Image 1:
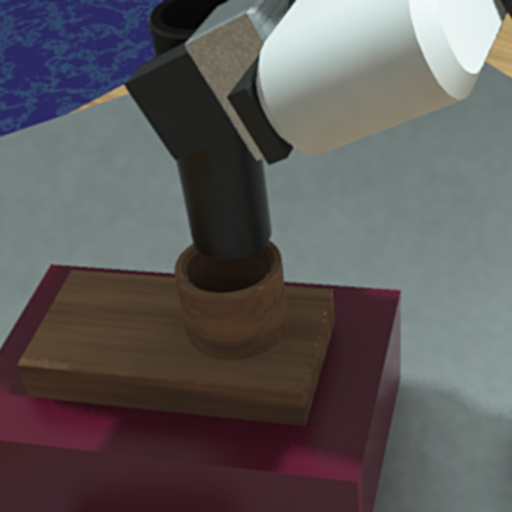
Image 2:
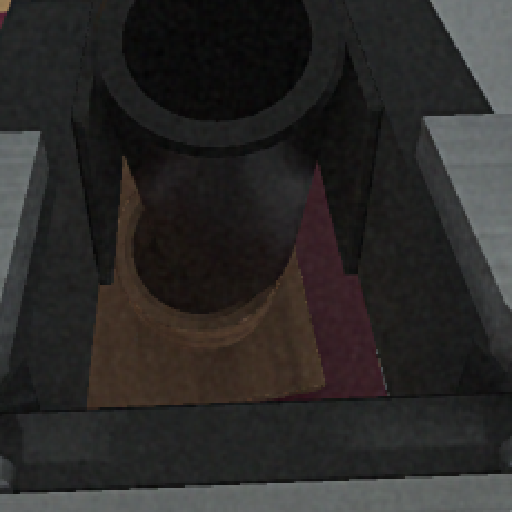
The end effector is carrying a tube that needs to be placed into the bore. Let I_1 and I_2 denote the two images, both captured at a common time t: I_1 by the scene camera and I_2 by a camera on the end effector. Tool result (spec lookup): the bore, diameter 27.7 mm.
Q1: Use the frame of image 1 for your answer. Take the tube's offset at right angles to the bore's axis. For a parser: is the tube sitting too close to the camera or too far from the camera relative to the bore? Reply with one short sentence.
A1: It is too far from the camera.
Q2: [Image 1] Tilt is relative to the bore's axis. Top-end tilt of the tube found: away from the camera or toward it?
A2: The top end is tilted 1.8° toward the camera.
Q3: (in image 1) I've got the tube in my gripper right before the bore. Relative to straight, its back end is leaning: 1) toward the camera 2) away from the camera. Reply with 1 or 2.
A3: 1
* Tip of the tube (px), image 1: (231, 233)
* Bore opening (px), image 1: (227, 263)
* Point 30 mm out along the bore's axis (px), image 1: (215, 183)
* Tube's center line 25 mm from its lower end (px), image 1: (221, 167)
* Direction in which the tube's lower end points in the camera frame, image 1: [0.10, 0.64, 0.76]
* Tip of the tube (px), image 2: (226, 232)
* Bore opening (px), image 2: (199, 242)
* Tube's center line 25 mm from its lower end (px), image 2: (224, 190)
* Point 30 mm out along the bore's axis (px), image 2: (197, 195)
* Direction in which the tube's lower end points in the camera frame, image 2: [0.05, 0.42, 0.90]
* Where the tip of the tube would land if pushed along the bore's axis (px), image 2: (226, 243)
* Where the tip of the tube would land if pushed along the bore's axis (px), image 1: (234, 253)
